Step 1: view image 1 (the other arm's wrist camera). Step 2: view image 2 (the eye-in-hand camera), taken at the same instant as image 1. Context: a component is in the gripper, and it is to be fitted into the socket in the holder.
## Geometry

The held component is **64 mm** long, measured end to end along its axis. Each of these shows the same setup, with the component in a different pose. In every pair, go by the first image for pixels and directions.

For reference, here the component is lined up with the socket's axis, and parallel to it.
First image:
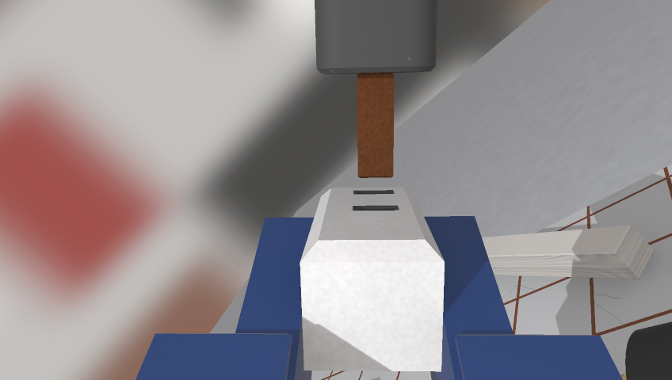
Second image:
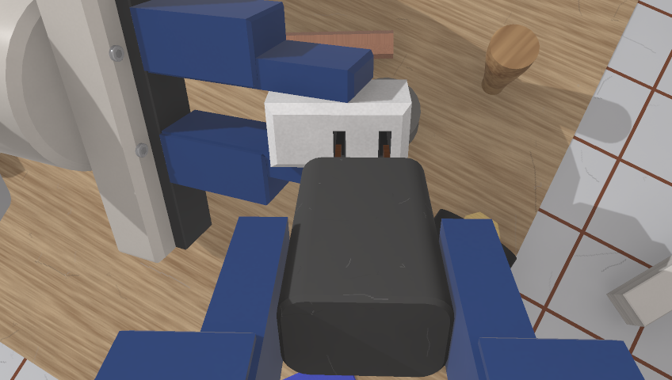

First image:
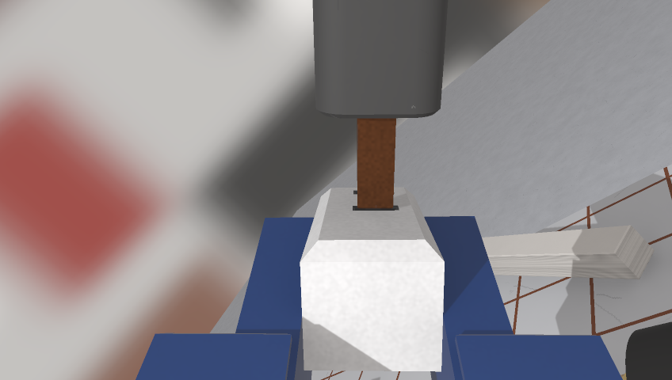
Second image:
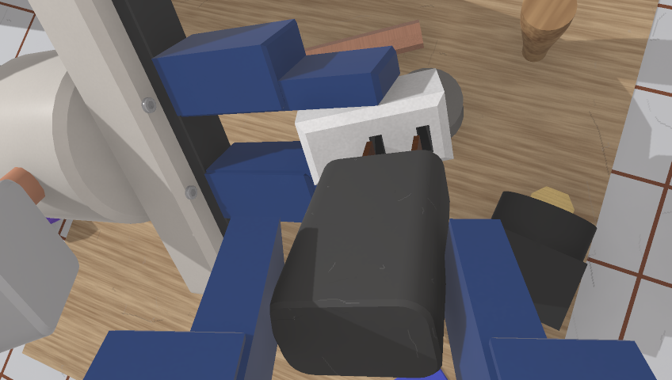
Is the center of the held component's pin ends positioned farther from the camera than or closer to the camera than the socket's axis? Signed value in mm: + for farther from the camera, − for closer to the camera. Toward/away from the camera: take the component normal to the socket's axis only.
-2
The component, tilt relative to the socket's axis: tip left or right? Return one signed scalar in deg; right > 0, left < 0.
-1
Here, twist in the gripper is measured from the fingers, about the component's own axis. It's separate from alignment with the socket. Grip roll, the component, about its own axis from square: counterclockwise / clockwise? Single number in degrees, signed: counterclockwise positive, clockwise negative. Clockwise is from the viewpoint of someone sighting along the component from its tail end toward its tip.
+14
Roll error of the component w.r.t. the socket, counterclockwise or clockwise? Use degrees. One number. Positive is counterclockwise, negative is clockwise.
+1
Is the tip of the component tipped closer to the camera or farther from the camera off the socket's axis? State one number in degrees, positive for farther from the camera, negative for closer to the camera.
+10
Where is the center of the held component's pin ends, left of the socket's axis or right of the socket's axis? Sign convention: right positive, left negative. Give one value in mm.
0
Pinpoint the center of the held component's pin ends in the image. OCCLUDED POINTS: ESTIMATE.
(373, 193)
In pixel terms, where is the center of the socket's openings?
(374, 199)
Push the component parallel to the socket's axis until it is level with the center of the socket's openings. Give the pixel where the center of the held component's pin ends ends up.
(373, 201)
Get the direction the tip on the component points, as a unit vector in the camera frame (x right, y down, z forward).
[0.01, 0.92, 0.39]
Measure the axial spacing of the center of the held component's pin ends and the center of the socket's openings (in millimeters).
2 mm

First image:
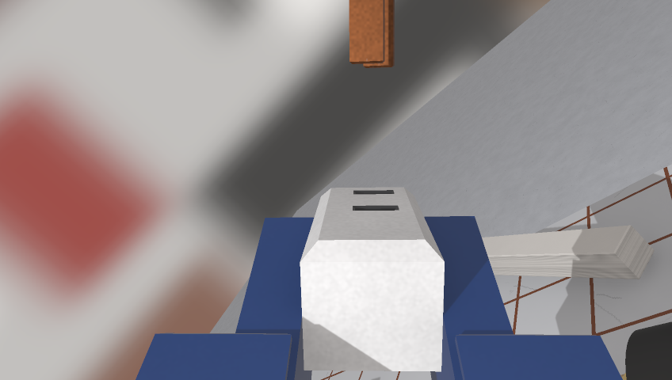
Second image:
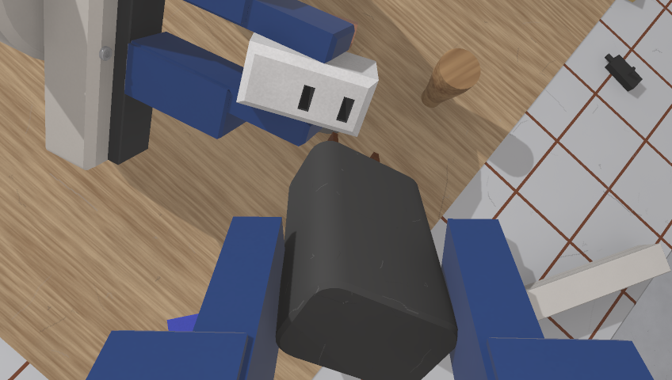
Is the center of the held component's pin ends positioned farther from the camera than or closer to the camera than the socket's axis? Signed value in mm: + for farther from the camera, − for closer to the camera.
+8
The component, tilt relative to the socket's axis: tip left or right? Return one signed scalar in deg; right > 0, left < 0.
0
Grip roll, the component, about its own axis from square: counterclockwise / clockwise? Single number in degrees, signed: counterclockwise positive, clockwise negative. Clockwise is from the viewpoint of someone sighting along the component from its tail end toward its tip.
-30
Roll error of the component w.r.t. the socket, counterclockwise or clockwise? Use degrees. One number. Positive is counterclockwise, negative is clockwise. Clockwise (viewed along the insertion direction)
-12
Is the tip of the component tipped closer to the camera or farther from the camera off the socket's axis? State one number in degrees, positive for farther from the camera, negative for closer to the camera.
-3
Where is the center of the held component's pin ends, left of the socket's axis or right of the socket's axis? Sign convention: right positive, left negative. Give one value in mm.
0
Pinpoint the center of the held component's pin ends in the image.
(373, 65)
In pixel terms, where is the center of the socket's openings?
(374, 199)
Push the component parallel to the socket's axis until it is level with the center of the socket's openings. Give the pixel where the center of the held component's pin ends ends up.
(373, 190)
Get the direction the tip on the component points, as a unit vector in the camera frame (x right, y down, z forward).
[0.02, 0.98, 0.18]
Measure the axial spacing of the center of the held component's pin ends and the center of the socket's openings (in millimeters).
25 mm
